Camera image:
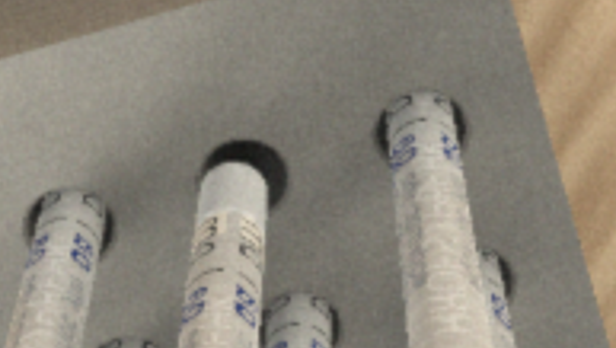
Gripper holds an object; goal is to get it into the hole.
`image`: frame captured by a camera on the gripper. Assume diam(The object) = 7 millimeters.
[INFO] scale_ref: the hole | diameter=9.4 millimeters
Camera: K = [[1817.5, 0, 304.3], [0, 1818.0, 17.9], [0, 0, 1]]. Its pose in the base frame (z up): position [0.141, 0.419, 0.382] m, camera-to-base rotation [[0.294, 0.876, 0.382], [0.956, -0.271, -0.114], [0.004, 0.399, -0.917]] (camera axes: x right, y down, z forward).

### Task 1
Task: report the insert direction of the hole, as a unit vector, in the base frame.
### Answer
[0.00, 0.00, -1.00]

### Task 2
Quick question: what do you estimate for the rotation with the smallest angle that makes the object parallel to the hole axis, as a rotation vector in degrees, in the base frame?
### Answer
[1, 4, 0]

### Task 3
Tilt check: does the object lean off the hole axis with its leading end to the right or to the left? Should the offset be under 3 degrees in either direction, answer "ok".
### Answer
ok

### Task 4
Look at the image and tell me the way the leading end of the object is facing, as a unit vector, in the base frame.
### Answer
[0.07, -0.01, -1.00]

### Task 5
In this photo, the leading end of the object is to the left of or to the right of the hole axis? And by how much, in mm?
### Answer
1 mm left

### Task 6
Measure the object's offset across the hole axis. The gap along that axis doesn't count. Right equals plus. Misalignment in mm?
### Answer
-1 mm

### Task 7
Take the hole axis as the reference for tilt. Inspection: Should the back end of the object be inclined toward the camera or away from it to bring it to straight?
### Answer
The back end should be inclined 4° away from the camera.

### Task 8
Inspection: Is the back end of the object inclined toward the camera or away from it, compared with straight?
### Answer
The back end is inclined 4° toward the camera.

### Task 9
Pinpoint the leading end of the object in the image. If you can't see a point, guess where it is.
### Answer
(234, 189)

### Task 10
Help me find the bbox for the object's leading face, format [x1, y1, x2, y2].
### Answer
[210, 167, 257, 210]

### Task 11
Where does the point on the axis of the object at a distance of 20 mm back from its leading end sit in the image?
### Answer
(225, 278)

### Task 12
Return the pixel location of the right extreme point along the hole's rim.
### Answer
(287, 184)

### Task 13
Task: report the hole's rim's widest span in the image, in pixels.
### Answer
88

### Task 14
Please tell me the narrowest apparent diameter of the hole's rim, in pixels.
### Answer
77

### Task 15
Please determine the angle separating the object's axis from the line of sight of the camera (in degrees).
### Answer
25

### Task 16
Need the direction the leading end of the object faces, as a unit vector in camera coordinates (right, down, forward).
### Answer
[0.01, -0.33, 0.94]

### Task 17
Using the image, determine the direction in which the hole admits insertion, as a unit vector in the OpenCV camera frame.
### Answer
[0.00, -0.40, 0.92]

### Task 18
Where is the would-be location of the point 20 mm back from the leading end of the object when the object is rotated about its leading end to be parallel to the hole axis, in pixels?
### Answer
(227, 291)

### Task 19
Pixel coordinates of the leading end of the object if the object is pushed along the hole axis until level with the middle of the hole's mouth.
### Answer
(234, 181)

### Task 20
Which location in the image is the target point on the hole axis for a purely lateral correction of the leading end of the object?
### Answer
(243, 189)

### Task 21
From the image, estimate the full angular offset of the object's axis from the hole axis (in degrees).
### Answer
4
